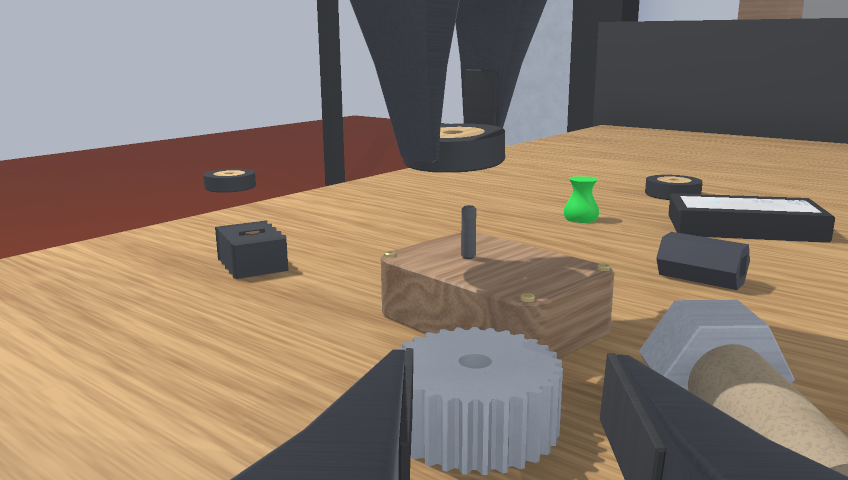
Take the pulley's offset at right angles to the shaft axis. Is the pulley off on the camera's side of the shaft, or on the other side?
the camera's side
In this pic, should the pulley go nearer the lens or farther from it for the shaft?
Farther
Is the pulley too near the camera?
Yes
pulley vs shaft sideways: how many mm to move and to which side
5.7 mm, right
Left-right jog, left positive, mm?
-5.7 mm
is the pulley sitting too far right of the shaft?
no
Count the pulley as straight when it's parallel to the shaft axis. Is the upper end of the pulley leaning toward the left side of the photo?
Yes
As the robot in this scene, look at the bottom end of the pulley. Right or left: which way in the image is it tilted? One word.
right
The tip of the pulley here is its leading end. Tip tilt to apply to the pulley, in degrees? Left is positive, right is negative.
+2°
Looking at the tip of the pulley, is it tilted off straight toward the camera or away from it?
Away
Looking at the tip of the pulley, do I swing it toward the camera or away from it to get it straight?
Toward
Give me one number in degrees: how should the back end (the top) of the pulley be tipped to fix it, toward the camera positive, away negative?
-2°
